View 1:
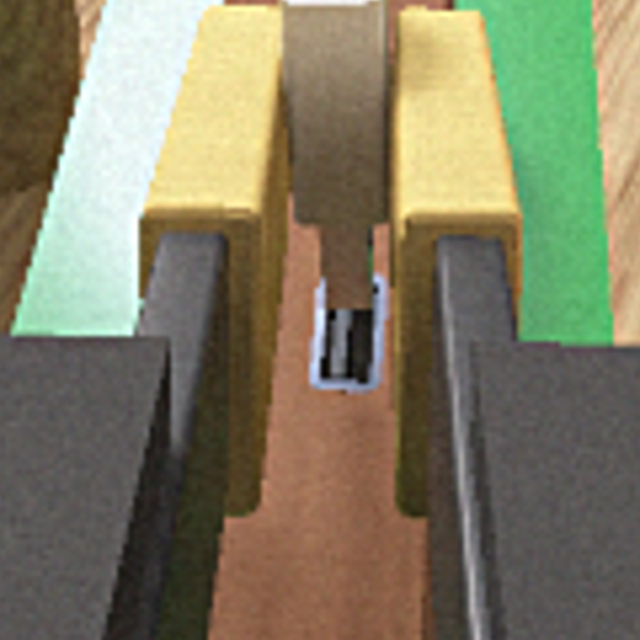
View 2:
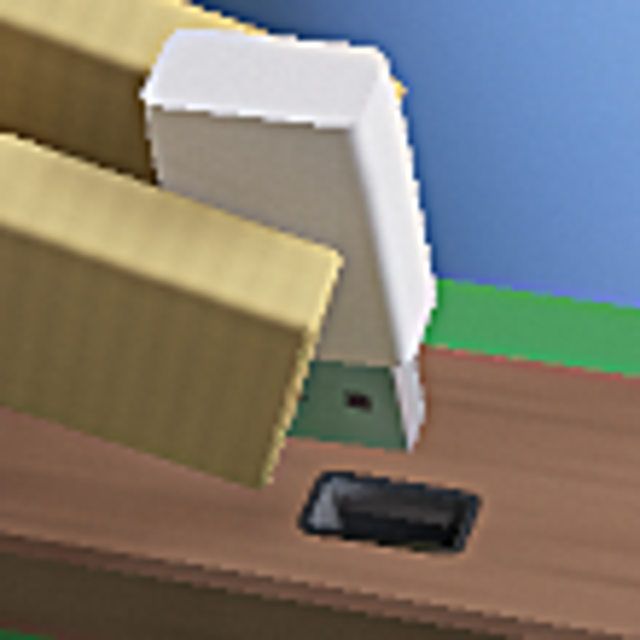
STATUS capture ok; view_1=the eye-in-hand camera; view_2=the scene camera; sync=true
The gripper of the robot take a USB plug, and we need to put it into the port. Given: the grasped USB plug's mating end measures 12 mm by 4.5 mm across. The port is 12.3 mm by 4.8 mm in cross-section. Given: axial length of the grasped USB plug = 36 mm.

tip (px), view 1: (349, 261)
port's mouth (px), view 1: (349, 330)
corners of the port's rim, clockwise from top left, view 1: (329, 280), (378, 282), (370, 383), (318, 381)
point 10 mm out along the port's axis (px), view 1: (347, 258)
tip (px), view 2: (344, 423)
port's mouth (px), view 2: (389, 513)
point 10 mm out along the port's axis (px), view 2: (368, 435)
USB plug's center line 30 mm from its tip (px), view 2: (279, 143)
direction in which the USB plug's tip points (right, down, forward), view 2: [0.01, 0.63, 0.77]
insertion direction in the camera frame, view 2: [0.03, 0.62, 0.78]
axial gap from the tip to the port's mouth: 11.4 mm
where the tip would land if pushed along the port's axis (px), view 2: (369, 512)
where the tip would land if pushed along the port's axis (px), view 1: (351, 344)
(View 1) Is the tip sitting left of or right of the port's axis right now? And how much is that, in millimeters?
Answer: right, 0.1 mm
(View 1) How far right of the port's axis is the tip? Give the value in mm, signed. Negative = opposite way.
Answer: 0.1
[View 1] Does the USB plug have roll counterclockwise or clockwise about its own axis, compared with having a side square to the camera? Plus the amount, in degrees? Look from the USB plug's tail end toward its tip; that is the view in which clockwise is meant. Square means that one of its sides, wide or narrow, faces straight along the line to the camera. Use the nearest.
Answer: clockwise, 3°
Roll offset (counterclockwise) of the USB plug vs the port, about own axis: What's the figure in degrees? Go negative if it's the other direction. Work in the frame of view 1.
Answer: 3
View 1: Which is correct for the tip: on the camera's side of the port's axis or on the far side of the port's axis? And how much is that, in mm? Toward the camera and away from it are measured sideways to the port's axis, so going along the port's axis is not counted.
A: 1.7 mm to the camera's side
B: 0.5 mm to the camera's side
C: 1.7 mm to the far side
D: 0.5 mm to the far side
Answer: A
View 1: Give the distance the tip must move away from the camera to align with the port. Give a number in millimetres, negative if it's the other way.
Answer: 1.7
